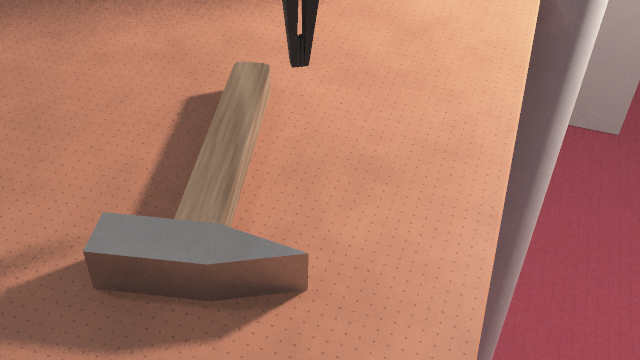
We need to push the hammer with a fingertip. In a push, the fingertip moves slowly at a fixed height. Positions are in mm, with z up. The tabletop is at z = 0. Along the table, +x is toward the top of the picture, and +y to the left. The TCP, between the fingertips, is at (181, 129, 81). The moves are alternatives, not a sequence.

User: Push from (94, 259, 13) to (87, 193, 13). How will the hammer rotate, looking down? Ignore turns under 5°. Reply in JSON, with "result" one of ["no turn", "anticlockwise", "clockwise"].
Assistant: {"result": "no turn"}

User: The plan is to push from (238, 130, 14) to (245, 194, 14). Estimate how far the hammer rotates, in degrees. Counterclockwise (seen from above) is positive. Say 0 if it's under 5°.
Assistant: 15

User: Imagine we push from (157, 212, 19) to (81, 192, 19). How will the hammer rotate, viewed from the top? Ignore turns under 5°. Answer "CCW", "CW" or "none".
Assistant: CW

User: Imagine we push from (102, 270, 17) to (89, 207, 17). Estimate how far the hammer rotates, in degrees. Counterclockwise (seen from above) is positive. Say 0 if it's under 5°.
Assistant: 0

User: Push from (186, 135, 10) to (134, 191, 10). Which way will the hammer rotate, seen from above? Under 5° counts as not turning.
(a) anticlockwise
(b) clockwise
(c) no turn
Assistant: a

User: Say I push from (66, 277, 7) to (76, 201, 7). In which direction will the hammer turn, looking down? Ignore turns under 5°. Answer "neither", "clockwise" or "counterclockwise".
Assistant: counterclockwise

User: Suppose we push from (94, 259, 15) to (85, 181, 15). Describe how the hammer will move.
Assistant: It slides along with almost no turn.
